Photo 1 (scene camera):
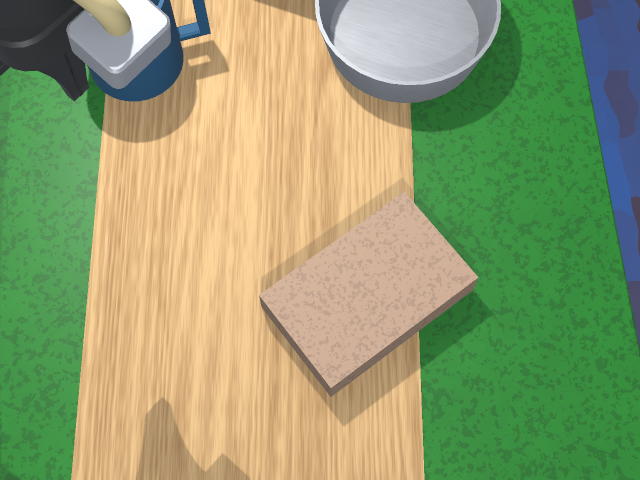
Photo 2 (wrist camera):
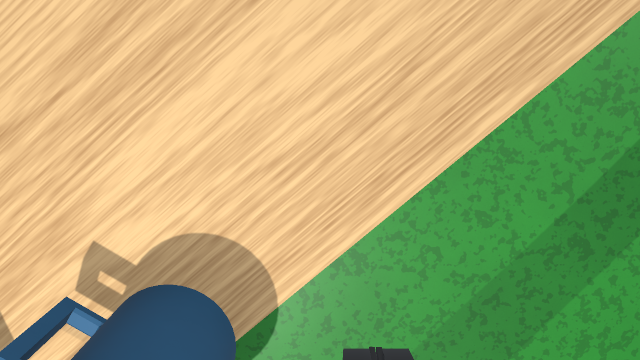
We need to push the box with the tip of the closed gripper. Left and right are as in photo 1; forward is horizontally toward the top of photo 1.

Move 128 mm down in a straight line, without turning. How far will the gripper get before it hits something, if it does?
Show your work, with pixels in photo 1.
Path of the gripper's tip: [78, 92] to [118, 177]
Height above the table: 219 mm to 91 mm
Nothing is in the way.
Answer: All the way
